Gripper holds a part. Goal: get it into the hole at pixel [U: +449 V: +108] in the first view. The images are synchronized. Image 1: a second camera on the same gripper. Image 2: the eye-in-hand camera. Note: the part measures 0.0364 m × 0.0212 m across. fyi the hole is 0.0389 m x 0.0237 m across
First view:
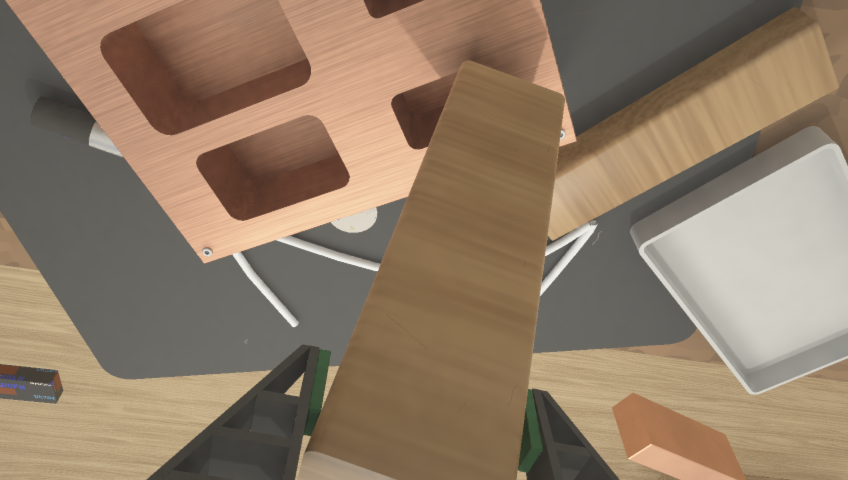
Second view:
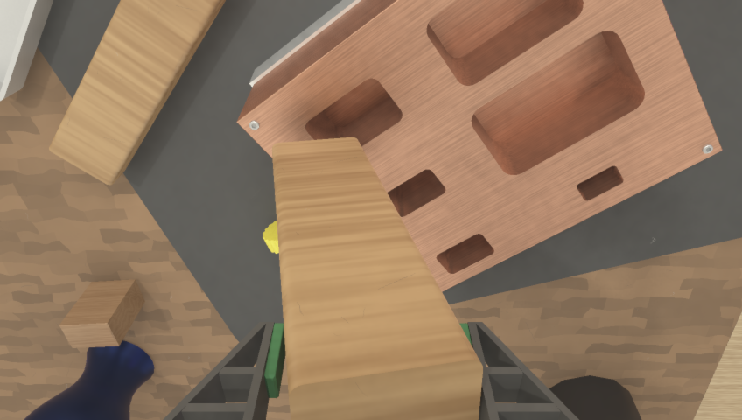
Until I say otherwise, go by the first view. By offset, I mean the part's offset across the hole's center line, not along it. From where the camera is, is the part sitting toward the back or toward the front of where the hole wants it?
front
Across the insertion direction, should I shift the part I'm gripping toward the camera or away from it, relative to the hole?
I should shift it away from the camera.
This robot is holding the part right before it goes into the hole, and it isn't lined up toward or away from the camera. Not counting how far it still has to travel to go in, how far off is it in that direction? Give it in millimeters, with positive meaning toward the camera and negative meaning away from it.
+4 mm
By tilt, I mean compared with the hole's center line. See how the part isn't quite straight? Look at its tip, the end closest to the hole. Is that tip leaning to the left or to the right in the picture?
Right
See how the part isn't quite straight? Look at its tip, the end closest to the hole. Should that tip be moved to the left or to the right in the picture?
Left
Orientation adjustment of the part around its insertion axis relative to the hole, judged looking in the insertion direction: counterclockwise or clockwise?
counterclockwise
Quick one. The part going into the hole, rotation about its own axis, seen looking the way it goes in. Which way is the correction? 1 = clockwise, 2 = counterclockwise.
2
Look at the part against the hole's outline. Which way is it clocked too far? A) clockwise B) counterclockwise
A
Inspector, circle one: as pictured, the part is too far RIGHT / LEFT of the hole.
Right
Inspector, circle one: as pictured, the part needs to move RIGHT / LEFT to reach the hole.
Left
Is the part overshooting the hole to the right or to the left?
right
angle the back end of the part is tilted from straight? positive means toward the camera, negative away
-4°
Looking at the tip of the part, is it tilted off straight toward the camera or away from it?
Toward
